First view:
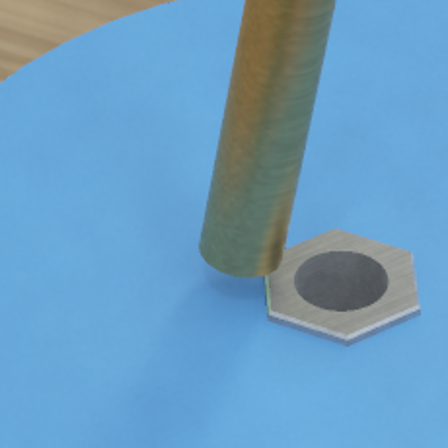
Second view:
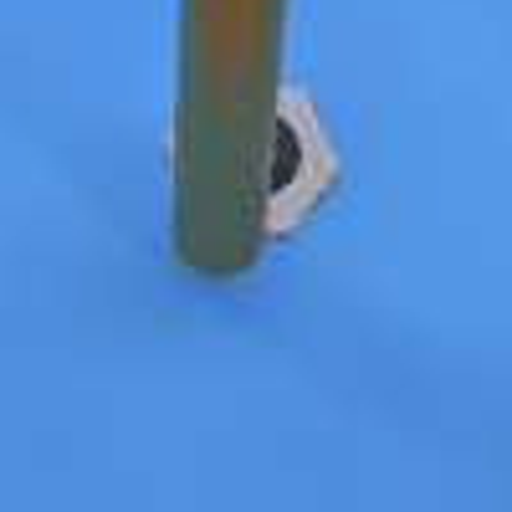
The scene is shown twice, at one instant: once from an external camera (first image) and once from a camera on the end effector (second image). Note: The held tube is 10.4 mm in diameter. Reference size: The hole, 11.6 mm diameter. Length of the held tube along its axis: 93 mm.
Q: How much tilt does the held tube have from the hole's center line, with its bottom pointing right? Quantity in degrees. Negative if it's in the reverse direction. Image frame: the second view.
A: -0.1

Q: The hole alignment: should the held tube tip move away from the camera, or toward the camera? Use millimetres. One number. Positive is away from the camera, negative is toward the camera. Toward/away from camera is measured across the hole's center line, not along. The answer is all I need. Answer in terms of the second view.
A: 12

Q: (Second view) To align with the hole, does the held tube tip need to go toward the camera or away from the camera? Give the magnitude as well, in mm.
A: Away, 12 mm

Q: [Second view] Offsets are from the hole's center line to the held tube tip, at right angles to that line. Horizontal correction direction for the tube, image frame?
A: right

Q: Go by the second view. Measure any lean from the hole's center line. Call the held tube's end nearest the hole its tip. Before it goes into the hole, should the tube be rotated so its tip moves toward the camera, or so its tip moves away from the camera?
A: It should be rotated so its tip moves away from the camera.

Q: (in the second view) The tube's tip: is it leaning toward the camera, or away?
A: toward
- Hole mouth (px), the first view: (341, 280)
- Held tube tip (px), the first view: (240, 250)
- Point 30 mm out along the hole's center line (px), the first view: (344, 83)
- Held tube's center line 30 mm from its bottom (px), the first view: (280, 51)
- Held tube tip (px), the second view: (218, 234)
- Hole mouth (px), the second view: (251, 151)
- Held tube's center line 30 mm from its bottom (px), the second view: (229, 61)
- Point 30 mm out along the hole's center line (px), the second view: (262, 18)
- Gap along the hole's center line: 4 mm
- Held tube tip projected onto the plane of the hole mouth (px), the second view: (217, 248)
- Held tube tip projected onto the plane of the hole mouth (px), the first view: (240, 274)
